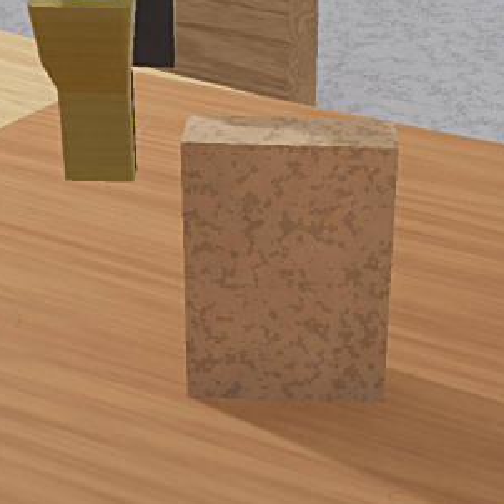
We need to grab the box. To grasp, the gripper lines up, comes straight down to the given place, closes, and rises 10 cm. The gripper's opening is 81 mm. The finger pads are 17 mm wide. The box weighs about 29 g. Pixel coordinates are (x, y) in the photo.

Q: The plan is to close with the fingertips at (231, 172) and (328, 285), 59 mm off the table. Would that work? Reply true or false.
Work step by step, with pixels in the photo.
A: Way in: clear.
The fingers overlap it by 26 mm from their tips.
Width at the pads: 31 mm
Once gripped, the pads press on it head-on.
Weight: about 29 g
Center of mass: (288, 262), 7 mm horizontally from the middle of where it's gripped
The pads can hold that.
Answer: true
